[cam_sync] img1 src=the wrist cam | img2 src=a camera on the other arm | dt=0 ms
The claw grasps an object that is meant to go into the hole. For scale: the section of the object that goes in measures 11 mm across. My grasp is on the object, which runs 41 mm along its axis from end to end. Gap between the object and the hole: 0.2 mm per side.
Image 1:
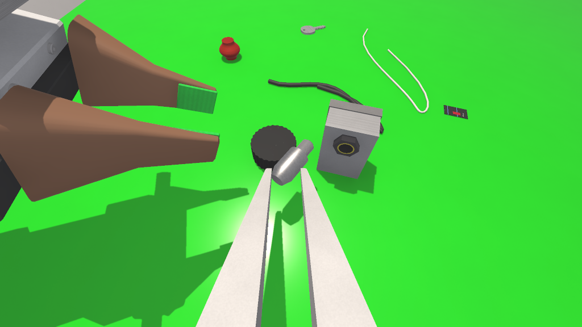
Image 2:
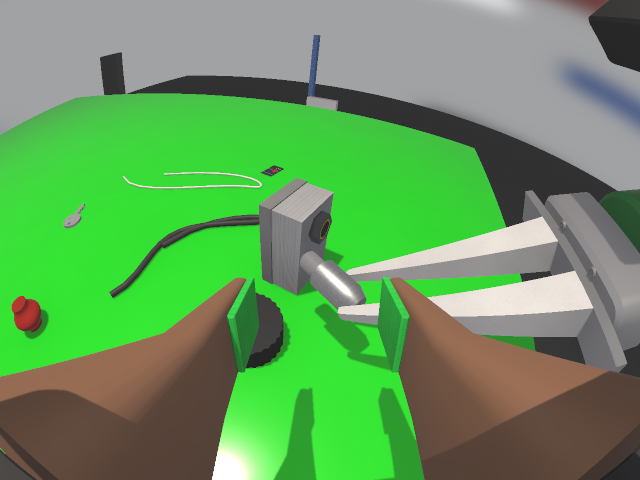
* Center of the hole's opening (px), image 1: [345, 148]
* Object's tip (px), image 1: [309, 143]
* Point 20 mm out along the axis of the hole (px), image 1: [342, 169]
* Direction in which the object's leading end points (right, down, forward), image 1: [0.59, -0.67, 0.45]
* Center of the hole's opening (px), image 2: [324, 229]
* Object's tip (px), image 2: [305, 257]
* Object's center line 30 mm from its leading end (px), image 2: [342, 292]
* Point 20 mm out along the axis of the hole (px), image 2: [353, 241]
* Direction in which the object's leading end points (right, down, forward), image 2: [-0.64, -0.55, 0.53]
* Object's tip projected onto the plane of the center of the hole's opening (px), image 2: [301, 255]
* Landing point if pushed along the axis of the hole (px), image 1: [310, 140]
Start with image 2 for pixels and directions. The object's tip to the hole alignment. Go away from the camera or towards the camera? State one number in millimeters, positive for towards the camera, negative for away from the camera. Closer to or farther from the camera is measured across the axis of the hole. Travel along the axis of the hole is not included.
-21.3
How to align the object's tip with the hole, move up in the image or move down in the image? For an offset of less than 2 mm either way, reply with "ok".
Up
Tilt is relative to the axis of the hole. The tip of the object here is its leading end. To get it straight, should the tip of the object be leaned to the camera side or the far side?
Lean it 15.1° to the camera side.
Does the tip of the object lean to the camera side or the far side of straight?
It leans to the far side, by 15.1°.
